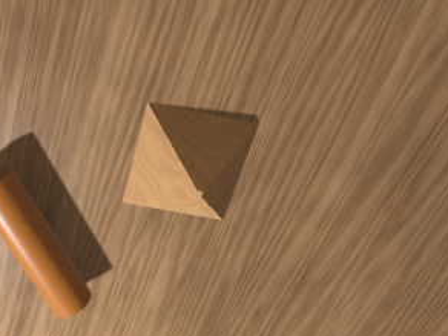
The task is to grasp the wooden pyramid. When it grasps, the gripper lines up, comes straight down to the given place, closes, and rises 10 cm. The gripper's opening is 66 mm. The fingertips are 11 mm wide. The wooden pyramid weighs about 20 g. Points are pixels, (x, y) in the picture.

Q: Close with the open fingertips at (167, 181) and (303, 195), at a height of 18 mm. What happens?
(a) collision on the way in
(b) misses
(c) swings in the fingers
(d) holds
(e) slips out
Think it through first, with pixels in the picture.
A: Way in: a finger hits the wooden pyramid at (164, 191).
Answer: a
